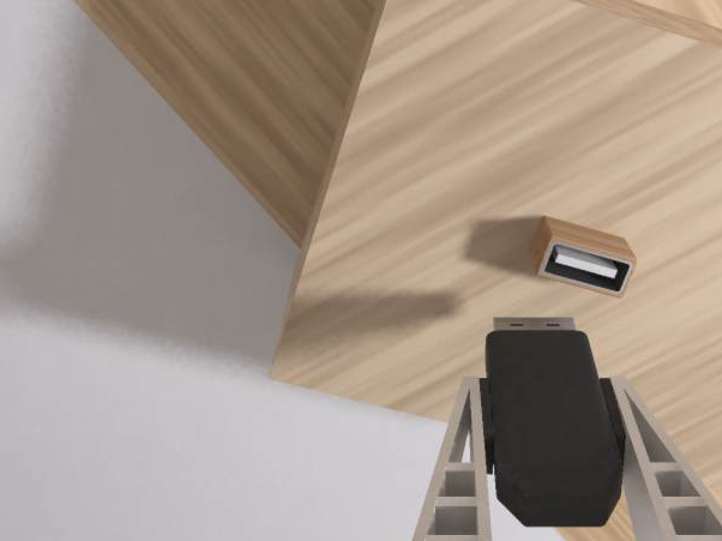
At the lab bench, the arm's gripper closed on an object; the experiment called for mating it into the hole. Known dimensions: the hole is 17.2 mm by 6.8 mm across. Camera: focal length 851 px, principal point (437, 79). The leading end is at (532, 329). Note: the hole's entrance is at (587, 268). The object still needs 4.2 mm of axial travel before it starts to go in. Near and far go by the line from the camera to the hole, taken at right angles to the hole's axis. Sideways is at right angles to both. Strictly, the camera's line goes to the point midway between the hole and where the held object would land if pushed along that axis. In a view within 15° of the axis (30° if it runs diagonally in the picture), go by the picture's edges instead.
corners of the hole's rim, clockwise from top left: (554, 243), (630, 264), (619, 292), (543, 271)
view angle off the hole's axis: 30°
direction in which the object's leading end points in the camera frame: [0.00, -0.33, 0.94]
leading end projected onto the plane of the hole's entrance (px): (529, 318)
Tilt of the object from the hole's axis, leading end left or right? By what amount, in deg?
4° right
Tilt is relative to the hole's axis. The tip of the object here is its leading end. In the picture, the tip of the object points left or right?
right
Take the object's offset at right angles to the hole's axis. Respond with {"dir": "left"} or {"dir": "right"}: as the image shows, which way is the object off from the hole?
{"dir": "left"}
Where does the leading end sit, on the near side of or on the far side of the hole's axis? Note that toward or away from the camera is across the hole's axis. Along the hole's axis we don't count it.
far side
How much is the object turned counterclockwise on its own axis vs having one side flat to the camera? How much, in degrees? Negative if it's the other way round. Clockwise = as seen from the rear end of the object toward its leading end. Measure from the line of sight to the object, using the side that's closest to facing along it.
-10
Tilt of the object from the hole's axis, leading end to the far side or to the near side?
near side
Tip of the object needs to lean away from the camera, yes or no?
Yes
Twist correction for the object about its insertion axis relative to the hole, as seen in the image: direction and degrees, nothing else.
clockwise 18°
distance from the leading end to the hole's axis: 16.6 mm
